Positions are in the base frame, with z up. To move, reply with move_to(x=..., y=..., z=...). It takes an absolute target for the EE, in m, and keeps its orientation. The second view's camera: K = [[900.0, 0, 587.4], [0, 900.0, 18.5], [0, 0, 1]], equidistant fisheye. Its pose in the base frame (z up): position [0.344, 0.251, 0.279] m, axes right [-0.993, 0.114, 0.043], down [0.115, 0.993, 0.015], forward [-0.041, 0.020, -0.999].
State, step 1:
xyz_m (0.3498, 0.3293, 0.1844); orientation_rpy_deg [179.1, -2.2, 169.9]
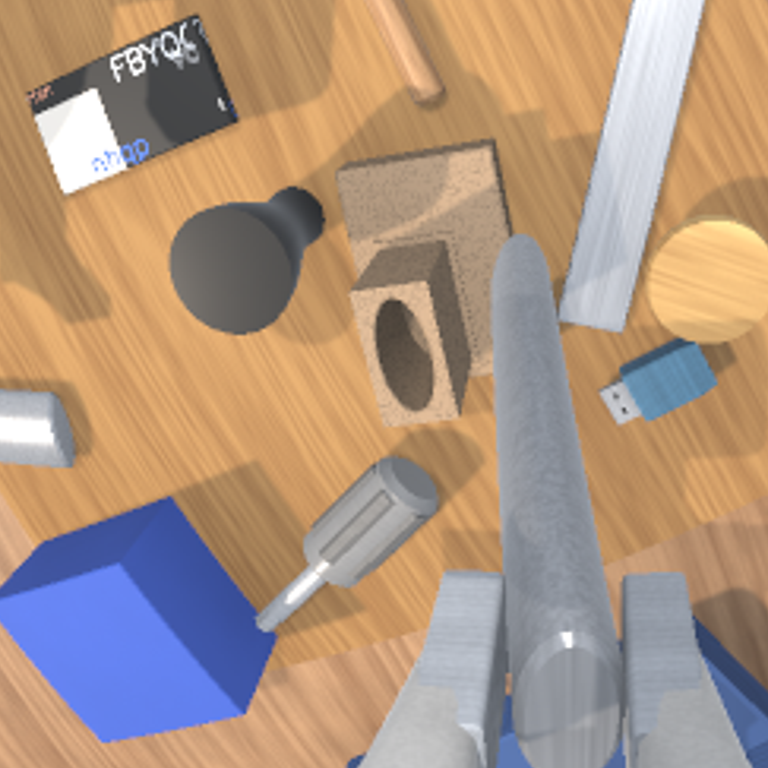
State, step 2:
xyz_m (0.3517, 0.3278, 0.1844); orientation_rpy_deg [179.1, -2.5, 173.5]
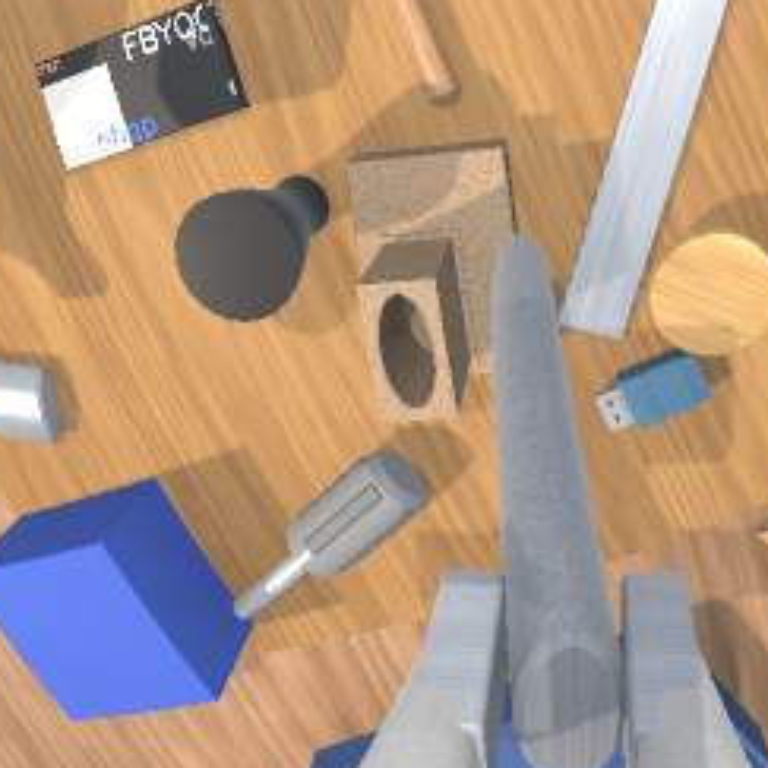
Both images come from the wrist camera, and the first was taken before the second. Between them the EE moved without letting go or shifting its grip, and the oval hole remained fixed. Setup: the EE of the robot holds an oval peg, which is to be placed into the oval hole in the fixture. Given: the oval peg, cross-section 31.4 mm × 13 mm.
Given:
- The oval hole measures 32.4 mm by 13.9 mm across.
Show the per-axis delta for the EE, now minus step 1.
(0.0019, -0.0015, 0.0000)

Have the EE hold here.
move_to(x=0.3517, y=0.3278, z=0.1844)
